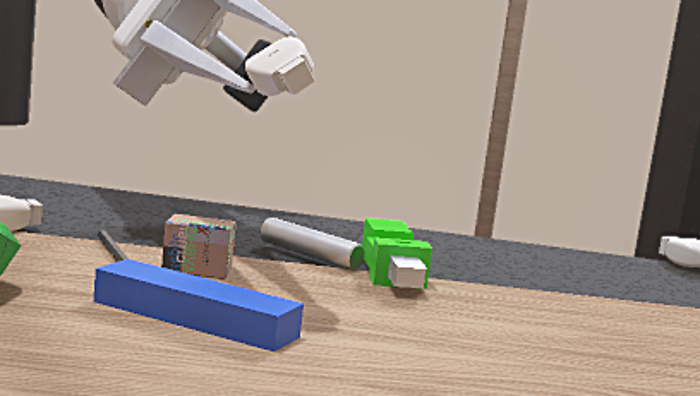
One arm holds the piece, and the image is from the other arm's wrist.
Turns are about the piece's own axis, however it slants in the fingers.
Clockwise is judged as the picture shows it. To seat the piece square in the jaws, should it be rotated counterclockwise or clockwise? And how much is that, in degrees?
counterclockwise, 22°

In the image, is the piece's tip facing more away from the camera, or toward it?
toward

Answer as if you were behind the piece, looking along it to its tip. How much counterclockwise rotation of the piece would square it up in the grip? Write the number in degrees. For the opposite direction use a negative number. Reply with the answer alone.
-22

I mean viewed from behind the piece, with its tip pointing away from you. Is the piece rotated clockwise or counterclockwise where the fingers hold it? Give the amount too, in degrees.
counterclockwise, 22°
